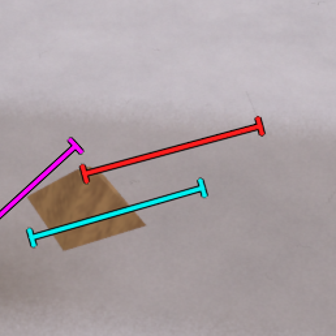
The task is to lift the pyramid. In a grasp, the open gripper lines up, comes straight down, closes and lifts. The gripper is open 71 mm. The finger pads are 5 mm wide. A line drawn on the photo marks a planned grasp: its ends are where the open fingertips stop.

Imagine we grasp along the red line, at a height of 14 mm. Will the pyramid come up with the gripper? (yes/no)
no
